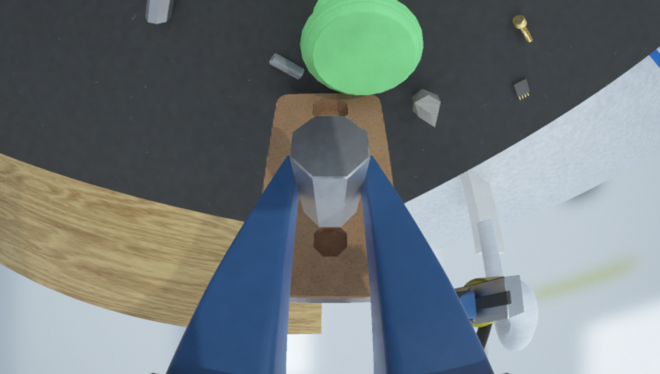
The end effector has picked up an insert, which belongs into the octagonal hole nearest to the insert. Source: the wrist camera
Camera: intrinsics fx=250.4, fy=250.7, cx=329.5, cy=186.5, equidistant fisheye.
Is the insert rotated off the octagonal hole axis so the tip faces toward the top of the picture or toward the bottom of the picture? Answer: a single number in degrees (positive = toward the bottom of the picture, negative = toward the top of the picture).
0

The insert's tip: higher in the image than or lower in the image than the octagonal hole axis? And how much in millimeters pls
0.1 mm higher
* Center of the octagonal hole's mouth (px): (330, 240)
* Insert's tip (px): (330, 202)
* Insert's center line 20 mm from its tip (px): (330, 175)
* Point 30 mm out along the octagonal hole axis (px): (330, 223)
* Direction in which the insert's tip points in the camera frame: [0.00, 0.45, 0.89]
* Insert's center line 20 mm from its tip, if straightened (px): (329, 175)
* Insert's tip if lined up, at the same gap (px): (329, 203)
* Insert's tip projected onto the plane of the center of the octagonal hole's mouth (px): (330, 239)
